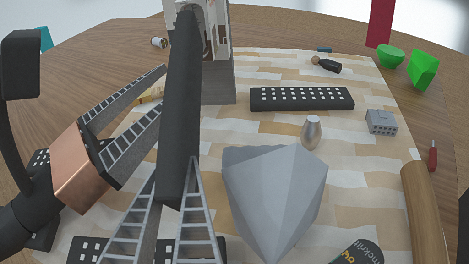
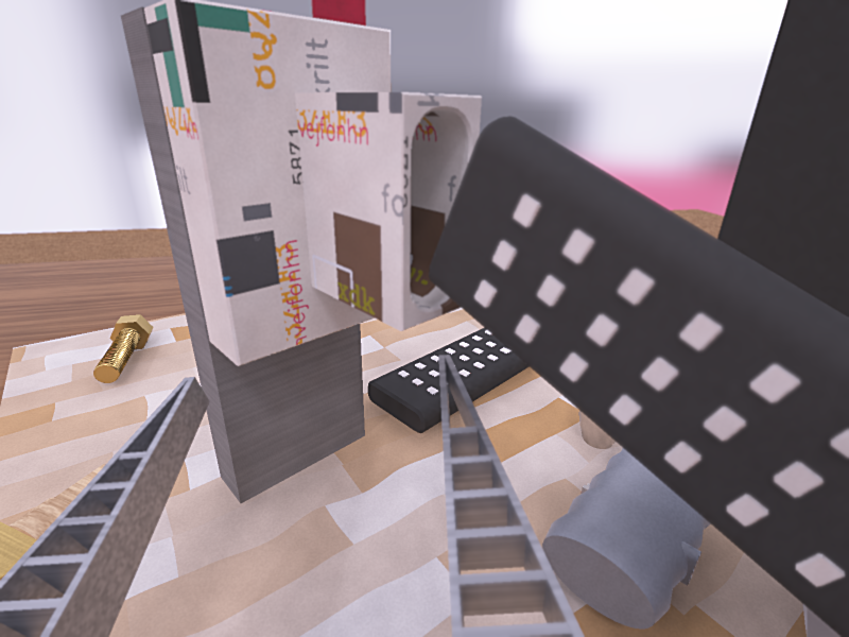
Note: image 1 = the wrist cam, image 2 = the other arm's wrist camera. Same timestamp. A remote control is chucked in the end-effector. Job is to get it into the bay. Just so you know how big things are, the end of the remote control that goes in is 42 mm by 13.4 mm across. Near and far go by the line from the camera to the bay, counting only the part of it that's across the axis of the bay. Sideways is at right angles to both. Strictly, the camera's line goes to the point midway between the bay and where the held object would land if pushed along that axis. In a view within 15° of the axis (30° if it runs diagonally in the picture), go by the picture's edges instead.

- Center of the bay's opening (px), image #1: (194, 32)
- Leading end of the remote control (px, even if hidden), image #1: (190, 30)
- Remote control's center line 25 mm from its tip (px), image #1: (188, 53)
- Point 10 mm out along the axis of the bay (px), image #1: (191, 36)
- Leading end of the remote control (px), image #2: (466, 205)
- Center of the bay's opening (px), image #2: (441, 217)
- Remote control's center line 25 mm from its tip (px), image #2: (552, 269)
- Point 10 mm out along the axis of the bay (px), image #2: (472, 224)
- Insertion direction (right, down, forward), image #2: [-0.69, -0.32, 0.65]
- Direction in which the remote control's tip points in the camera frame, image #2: [-0.68, -0.62, 0.39]
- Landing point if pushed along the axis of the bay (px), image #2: (440, 200)
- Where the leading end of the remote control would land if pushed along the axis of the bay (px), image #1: (193, 27)
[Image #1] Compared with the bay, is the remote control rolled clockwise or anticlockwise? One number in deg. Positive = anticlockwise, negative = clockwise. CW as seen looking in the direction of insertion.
+1
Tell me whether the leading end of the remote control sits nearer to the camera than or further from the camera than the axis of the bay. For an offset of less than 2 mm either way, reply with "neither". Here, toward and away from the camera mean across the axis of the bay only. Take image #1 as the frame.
Nearer
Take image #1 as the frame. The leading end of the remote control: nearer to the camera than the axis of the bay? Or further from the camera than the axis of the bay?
Nearer
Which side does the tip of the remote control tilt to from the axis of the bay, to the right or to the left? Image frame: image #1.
Left
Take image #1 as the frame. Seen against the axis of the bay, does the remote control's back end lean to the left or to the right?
Right
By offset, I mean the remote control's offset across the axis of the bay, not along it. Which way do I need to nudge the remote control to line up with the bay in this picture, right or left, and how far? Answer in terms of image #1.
Right, 3.1 mm
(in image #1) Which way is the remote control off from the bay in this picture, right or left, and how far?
Left, 3.1 mm
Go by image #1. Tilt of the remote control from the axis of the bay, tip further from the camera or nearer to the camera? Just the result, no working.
Nearer
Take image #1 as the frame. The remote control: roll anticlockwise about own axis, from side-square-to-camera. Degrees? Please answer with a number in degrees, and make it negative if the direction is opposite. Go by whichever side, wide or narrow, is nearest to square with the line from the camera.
+18
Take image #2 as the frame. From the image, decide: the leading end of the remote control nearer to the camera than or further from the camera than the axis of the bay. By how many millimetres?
Nearer, 1.6 mm
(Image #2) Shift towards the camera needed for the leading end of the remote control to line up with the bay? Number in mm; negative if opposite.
-1.6
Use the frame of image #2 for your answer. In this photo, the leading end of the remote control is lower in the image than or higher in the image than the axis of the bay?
Higher
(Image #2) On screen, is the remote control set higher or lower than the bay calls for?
higher
